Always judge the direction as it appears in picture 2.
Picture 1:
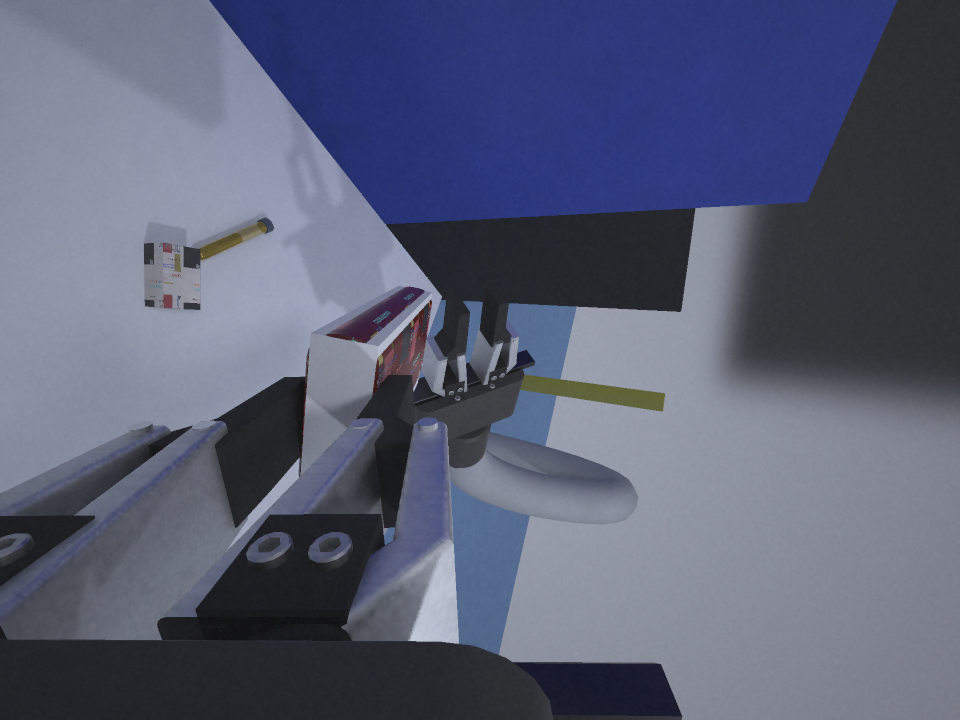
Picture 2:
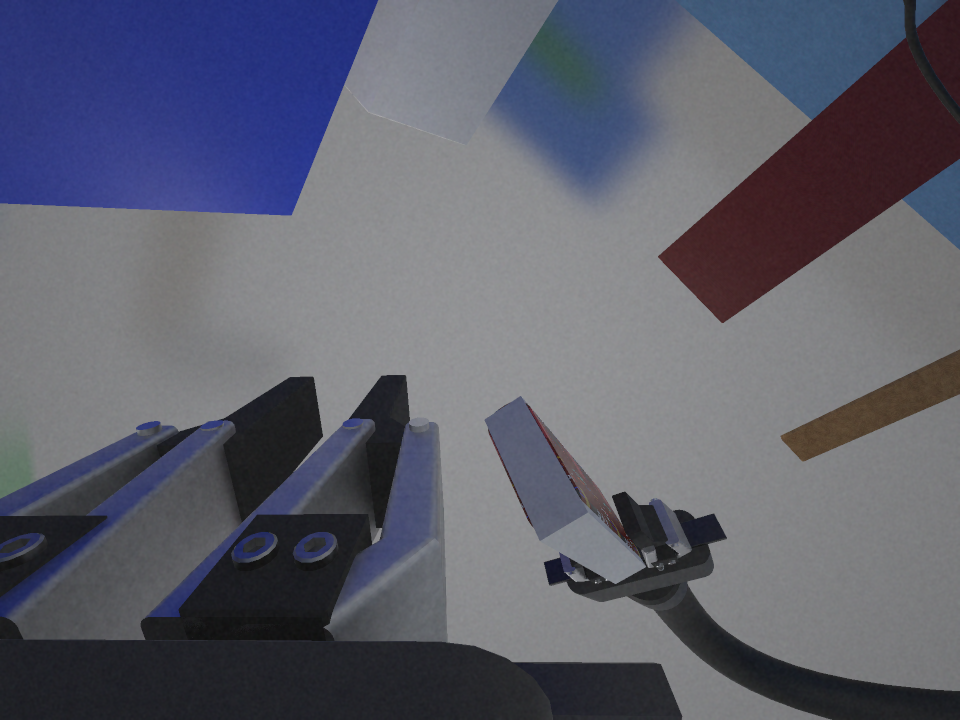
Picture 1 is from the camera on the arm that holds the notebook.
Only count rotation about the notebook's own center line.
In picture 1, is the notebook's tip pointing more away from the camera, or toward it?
away
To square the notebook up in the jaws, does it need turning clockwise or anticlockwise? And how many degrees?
clockwise, 13 degrees
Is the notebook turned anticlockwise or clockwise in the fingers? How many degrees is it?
anticlockwise, 13 degrees
